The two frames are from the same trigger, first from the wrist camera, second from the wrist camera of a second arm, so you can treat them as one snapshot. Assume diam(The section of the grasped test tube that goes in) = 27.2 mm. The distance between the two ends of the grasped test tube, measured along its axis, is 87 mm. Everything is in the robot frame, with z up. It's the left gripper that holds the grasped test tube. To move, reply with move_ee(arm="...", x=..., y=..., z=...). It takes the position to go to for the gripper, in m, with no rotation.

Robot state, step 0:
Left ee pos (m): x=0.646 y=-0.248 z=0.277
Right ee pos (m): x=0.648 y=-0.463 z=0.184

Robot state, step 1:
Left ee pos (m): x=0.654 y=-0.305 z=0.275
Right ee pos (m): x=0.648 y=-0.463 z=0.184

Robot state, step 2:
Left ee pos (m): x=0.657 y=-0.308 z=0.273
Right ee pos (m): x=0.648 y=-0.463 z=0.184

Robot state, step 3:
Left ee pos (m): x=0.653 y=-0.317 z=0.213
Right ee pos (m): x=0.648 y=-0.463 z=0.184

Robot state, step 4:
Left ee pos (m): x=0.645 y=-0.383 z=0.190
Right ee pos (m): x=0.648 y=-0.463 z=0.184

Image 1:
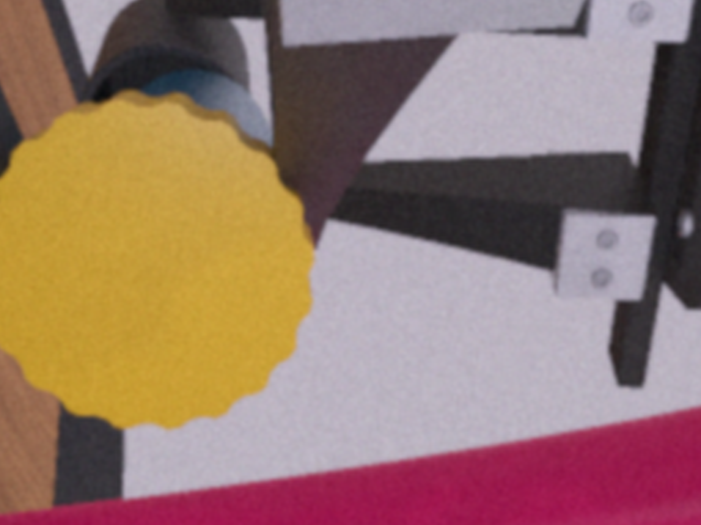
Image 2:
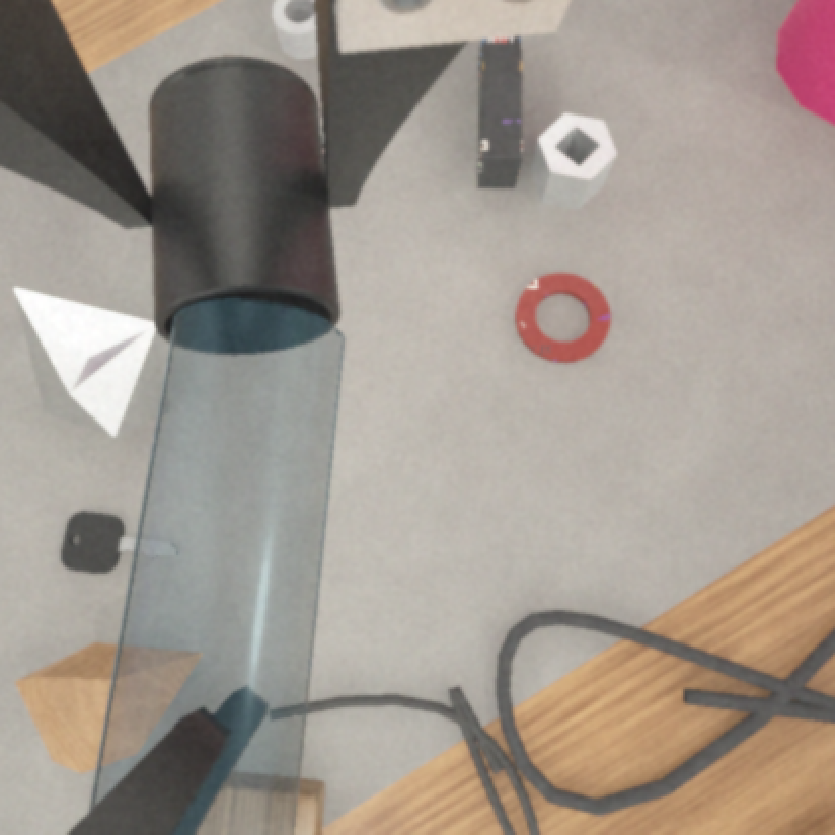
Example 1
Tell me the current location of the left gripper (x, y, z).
x=0.645 y=-0.383 z=0.190

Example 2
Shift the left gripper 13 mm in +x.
move_ee(arm="left", x=0.658, y=-0.383, z=0.190)
